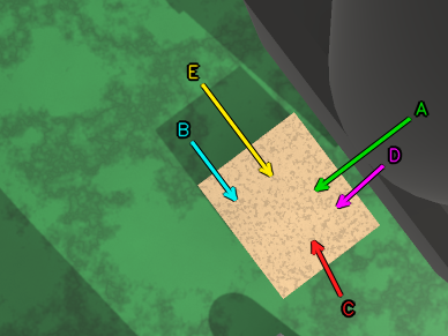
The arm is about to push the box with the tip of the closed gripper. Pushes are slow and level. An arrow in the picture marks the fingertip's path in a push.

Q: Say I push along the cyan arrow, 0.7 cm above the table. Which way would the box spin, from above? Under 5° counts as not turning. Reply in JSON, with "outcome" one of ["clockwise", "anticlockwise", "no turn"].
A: {"outcome": "anticlockwise"}
